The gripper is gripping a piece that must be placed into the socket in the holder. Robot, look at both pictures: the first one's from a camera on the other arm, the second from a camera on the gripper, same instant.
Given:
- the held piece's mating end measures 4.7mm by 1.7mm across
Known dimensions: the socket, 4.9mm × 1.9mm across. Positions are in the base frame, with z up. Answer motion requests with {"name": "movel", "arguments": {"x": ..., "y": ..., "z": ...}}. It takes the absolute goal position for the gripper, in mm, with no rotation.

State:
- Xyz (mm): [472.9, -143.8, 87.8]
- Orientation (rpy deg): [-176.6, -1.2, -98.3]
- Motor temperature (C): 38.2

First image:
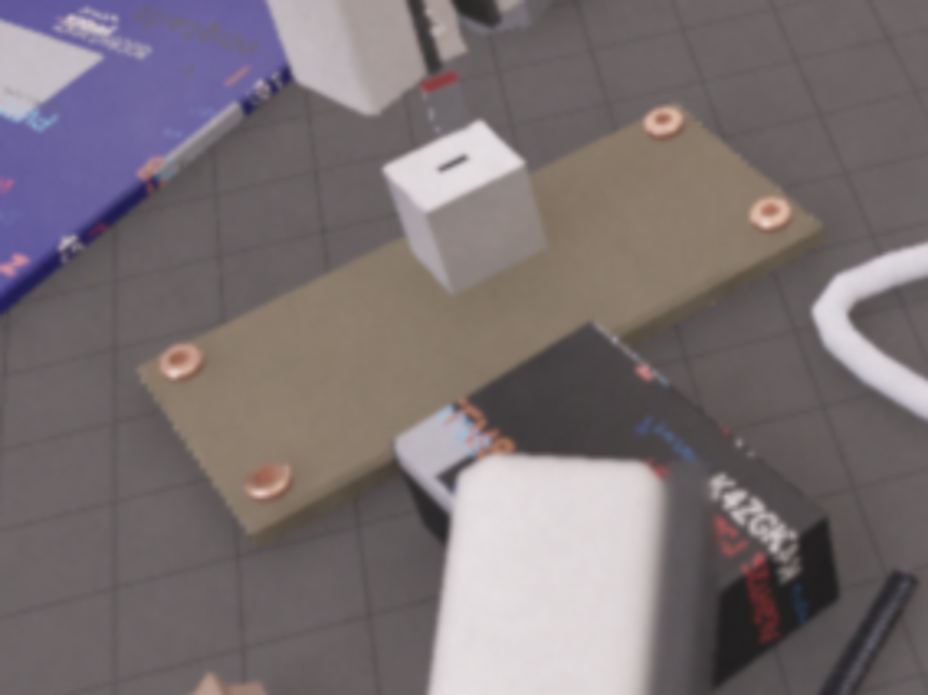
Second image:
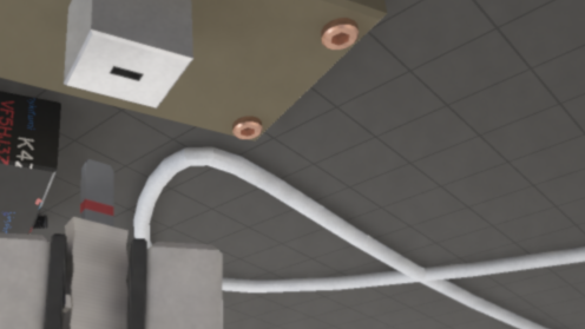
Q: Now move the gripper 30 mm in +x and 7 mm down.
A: {"name": "movel", "arguments": {"x": 502.9, "y": -143.8, "z": 80.8}}

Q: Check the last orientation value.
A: [-176.6, -1.2, -98.3]

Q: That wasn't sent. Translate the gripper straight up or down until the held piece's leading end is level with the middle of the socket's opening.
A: {"name": "movel", "arguments": {"x": 472.9, "y": -143.8, "z": 76.7}}
